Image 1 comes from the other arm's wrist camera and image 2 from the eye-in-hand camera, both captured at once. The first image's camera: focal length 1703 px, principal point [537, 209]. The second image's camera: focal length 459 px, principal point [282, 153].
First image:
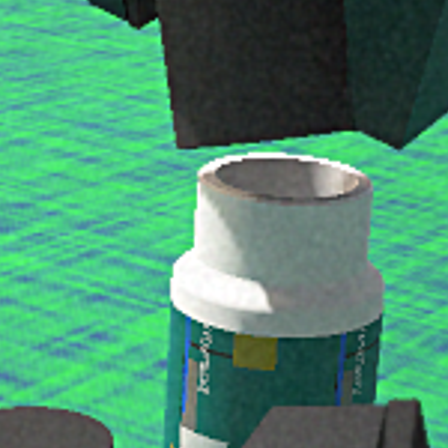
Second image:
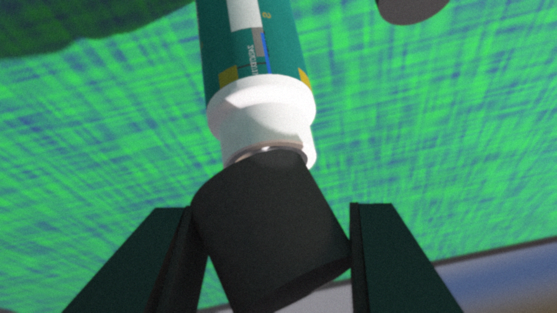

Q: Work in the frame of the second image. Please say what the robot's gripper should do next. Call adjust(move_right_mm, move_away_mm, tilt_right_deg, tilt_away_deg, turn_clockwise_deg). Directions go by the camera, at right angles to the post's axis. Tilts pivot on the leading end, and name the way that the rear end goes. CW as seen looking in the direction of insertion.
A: adjust(6.1, 8.2, -17, -3, 0)
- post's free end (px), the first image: [286, 176]
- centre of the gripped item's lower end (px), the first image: [285, 135]
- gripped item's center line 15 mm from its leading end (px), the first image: [270, 17]
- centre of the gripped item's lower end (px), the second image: [247, 185]
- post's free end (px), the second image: [270, 165]
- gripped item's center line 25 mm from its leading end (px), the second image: [298, 287]
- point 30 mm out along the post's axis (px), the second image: [291, 286]
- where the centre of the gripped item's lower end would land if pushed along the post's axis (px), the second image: [242, 153]
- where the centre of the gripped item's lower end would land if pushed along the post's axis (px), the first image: [281, 198]

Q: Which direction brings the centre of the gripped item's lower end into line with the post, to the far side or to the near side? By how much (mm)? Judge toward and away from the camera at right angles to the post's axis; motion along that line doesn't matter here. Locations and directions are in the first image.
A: far side, 10 mm

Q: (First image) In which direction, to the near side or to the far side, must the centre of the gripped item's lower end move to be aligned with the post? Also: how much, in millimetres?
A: far side, 10 mm
